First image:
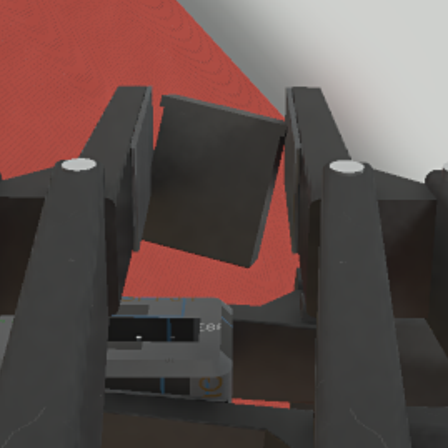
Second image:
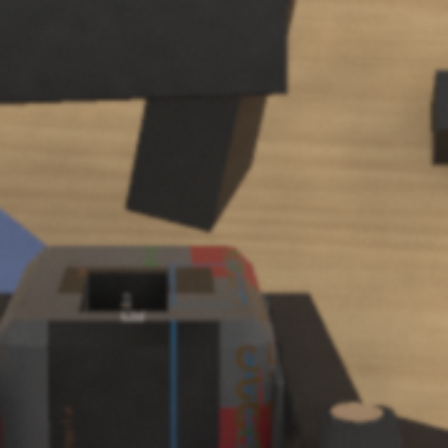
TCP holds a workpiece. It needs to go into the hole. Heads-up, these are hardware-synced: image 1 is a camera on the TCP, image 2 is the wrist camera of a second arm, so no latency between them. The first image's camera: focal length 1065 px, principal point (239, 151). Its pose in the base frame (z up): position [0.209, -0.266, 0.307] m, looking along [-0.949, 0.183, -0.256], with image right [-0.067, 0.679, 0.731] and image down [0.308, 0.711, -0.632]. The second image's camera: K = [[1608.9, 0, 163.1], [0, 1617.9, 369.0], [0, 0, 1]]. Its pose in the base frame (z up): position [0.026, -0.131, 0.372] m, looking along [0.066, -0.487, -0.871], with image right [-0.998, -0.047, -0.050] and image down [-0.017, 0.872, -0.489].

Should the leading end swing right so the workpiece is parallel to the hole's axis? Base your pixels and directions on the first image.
yes
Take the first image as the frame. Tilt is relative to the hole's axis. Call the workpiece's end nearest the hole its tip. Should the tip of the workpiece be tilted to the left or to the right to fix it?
The tip should be tilted to the right.
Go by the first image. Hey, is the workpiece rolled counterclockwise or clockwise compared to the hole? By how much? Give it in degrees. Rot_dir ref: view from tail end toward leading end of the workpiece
clockwise, 12°
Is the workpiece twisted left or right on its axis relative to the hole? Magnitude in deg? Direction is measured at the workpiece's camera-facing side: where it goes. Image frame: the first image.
left, 12°
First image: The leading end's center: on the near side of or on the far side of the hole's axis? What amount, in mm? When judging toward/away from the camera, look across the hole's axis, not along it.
far side, 6.1 mm
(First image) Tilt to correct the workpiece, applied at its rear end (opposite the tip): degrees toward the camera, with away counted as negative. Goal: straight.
10°
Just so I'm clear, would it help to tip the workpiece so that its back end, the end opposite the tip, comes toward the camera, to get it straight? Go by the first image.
Yes
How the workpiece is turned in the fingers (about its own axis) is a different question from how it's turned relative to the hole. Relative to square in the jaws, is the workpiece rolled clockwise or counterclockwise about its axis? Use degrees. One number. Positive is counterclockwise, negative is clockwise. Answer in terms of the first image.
-11
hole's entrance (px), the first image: (138, 329)
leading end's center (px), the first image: (197, 249)
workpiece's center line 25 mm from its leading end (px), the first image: (227, 113)
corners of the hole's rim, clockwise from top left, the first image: (80, 317), (200, 317), (198, 342), (73, 341)
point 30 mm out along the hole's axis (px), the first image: (134, 168)
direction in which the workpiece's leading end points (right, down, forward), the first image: [-0.22, 0.97, 0.12]
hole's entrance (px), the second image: (125, 291)
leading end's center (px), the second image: (191, 188)
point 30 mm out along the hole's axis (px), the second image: (124, 2)
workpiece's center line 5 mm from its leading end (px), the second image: (201, 141)
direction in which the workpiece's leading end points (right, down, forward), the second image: [-0.19, 0.88, 0.44]
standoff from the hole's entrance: 12.3 mm
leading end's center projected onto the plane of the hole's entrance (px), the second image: (190, 311)
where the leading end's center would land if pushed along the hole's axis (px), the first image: (197, 312)
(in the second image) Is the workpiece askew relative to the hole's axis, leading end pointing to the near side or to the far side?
far side
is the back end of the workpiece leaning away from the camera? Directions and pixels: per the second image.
no
